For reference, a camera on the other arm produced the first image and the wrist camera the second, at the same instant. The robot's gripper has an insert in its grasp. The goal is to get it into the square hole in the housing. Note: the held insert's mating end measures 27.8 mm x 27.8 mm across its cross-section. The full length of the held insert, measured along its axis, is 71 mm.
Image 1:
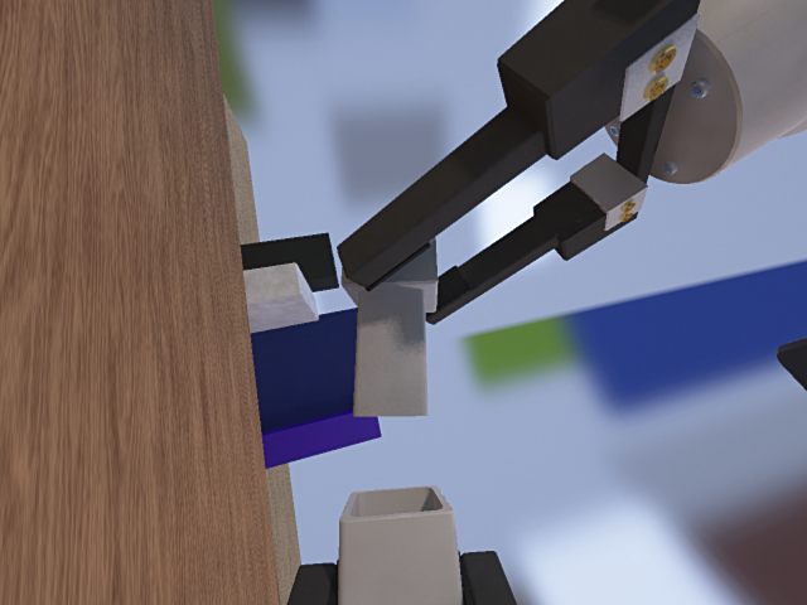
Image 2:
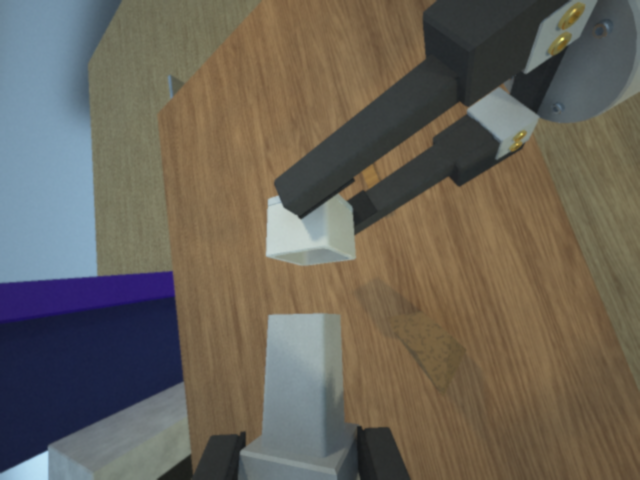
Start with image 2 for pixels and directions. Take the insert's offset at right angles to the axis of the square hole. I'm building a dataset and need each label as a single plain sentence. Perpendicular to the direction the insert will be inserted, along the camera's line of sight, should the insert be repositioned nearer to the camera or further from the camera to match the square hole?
It should be repositioned nearer to the camera.
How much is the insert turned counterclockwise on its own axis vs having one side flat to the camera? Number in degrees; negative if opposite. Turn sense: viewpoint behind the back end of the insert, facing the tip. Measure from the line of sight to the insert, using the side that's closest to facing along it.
24
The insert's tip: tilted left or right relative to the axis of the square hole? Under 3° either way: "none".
none
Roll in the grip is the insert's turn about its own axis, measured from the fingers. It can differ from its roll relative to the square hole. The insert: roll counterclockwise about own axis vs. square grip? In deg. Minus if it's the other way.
25
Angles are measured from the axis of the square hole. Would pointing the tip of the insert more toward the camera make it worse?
No
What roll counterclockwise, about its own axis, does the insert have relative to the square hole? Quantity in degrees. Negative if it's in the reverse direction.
-8
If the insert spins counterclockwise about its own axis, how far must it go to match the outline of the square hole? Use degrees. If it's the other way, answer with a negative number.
8
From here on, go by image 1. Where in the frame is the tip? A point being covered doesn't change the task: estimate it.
[394, 415]
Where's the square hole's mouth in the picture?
[395, 500]
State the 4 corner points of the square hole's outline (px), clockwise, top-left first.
[357, 492], [431, 486], [445, 509], [348, 517]
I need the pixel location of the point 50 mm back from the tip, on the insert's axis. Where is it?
[394, 298]
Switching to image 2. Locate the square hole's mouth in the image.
[313, 257]
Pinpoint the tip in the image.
[306, 314]
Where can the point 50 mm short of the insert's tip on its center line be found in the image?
[305, 439]
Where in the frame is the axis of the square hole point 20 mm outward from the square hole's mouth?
[314, 297]
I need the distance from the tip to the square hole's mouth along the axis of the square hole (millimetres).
28.1 mm
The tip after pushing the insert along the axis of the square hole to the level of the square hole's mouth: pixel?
[305, 258]
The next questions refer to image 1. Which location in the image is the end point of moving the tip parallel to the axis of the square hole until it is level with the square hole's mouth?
[397, 496]
